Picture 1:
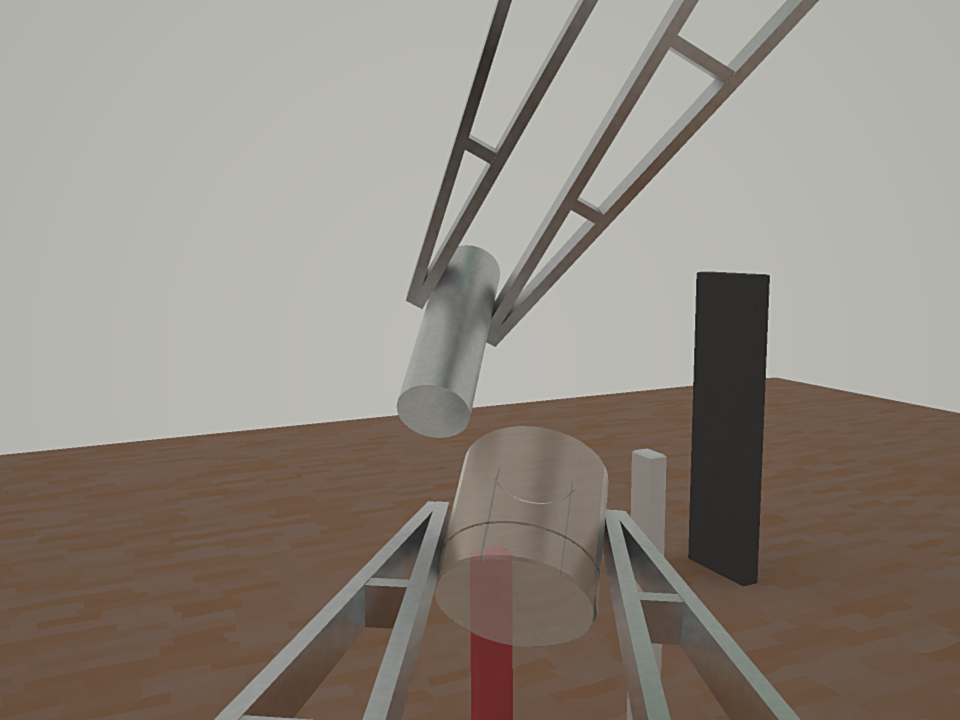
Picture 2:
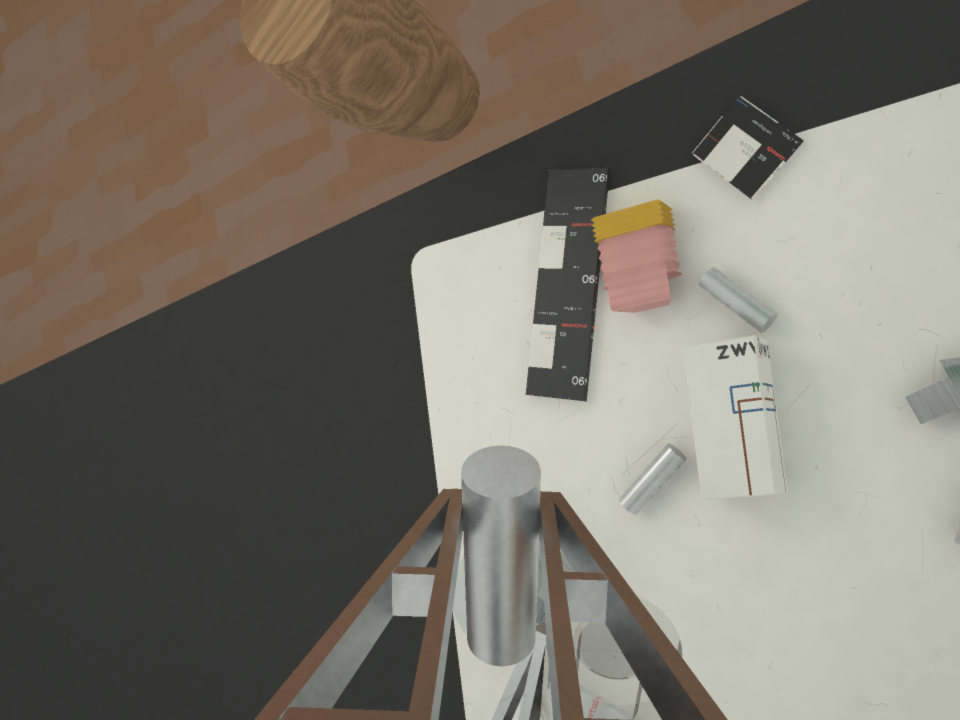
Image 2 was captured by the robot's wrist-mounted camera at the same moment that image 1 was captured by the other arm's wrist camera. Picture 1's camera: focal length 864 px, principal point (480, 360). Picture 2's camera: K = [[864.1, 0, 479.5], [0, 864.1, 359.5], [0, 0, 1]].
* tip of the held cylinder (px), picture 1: (433, 412)
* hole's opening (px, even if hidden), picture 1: (535, 475)
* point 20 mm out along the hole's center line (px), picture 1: (549, 389)
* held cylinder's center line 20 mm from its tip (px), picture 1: (453, 331)
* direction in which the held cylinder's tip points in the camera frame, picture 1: [-0.14, 0.66, -0.74]
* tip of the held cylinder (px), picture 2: (501, 637)
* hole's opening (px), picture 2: (613, 643)
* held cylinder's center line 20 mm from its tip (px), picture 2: (501, 556)
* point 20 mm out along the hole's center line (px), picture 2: (624, 567)
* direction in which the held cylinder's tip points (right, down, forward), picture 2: [0.01, 0.83, 0.56]
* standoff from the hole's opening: 2.0 mm
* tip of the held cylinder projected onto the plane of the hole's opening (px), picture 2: (501, 643)
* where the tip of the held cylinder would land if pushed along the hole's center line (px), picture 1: (430, 421)
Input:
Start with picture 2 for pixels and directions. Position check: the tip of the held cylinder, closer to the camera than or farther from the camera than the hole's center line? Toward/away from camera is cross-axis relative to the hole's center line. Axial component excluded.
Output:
closer
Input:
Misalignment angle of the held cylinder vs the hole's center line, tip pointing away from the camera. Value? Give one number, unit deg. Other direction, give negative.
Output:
-2
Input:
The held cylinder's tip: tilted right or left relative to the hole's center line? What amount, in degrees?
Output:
1 deg right
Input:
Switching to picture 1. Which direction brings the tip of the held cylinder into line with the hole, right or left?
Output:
right
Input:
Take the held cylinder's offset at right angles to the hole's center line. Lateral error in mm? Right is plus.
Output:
-18.3 mm
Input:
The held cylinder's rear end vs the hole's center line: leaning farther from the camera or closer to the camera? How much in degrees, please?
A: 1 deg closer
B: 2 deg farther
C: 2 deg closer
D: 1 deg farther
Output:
B
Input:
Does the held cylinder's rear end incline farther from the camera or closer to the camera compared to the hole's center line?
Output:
farther
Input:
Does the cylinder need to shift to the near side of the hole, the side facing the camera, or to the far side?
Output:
far
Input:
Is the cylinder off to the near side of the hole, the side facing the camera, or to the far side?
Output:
near
